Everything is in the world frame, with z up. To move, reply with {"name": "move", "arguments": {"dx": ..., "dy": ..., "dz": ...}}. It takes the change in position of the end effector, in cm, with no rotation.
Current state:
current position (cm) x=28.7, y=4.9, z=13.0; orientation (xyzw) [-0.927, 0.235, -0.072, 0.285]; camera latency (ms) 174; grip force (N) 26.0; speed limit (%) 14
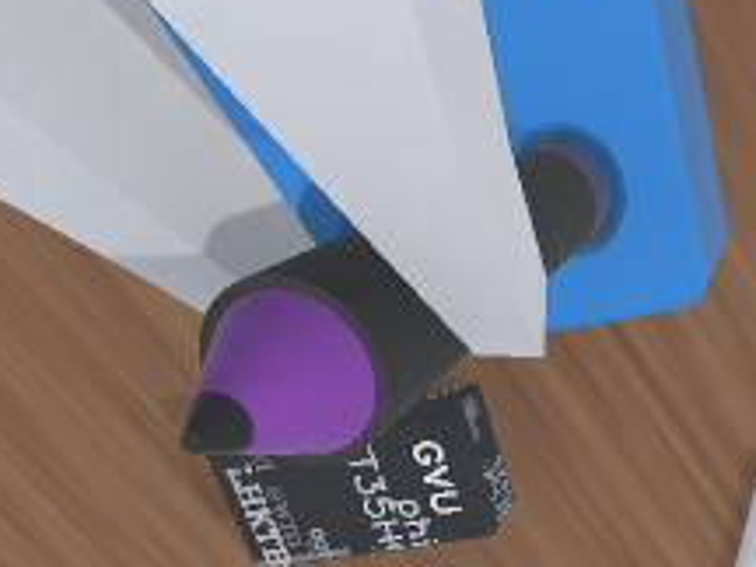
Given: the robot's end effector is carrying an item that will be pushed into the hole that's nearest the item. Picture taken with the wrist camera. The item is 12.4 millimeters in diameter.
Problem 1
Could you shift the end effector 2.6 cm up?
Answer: {"name": "move", "arguments": {"dx": 0.0, "dy": 0.0, "dz": 2.6}}
